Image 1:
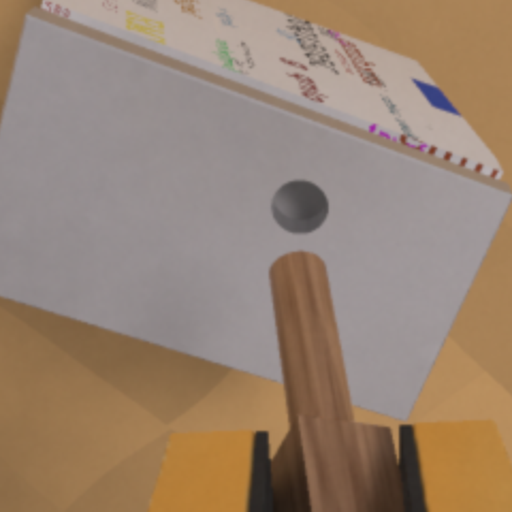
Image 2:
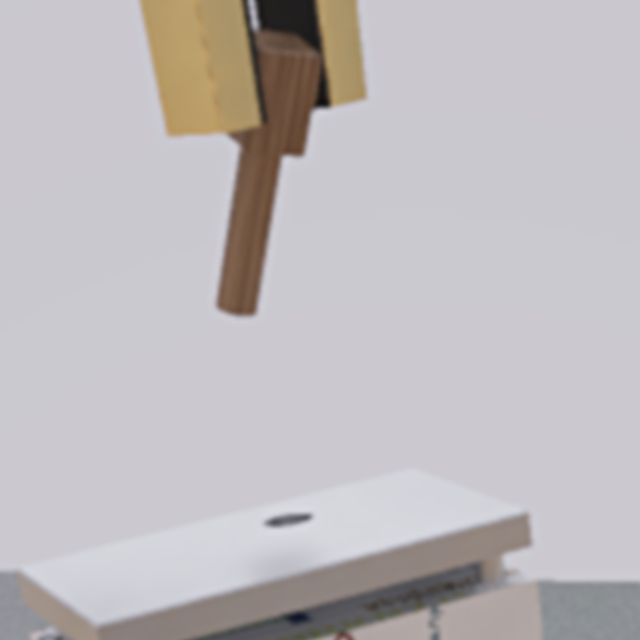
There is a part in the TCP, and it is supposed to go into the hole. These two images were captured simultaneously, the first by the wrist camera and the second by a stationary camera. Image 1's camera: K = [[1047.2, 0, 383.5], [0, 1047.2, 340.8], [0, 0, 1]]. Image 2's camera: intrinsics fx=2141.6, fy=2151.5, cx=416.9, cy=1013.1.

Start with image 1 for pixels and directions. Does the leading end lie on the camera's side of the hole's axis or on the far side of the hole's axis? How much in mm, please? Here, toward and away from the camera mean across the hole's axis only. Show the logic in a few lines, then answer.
Image 1: leading end at (297, 272), hole at (299, 207)
Image 2: leading end at (236, 309), hole at (288, 519)
Let g be the gap along the axis, d the offset away from image 1's camera, and s the offset to the right in image 1
s ≈ -0.1 mm
In image 1 it looks 7.7 mm out along the axis: 0.35 g + 0.94 d = 7.7
In image 2 it looks 33.8 mm out along the axis: 0.97 g - 0.19 d + 0.15 s = 33.8
Solving: g = 34.0 mm, d = -4.5 mm
So: Camera's side, 4.5 mm
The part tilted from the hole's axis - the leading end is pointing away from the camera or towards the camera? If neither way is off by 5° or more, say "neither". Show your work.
Leading end at (297, 272)
30 mm back along its center line: (331, 480)
If it were straight, that would be at (294, 402)
The difference has a component of 89.2 px away from the camera
At about 8.66 px/mm, that's 89.2 / 8.66 = 10.3 mm
Its back end leans asin(10.3 / 30) = 20° that way, so its leading end points towards the camera
So: Towards
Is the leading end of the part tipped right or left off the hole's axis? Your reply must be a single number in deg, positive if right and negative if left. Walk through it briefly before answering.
Leading end at (297, 272)
30 mm back along its center line: (331, 480)
If it were straight, that would be at (294, 402)
The difference has a component of 39.6 px right
At about 10.33 px/mm, that's 39.6 / 10.33 = 3.8 mm
Its back end leans asin(3.8 / 30) = 7° that way, so its leading end points left
So: -7
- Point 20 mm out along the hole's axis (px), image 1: (298, 260)
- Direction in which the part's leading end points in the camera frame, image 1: [-0.17, -0.74, 0.65]
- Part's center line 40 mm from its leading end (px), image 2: (277, 48)
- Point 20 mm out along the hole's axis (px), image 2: (268, 398)
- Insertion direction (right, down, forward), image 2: [0.13, 0.88, 0.46]
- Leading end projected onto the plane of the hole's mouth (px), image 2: (270, 517)
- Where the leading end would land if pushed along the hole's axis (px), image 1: (299, 178)
